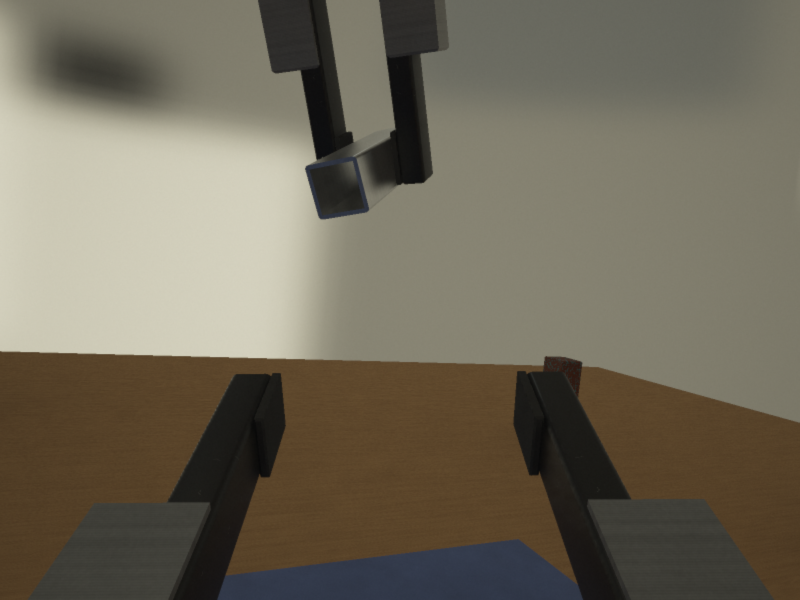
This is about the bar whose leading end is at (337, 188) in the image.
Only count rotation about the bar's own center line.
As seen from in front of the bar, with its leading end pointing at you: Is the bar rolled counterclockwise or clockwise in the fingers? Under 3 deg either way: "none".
Counterclockwise
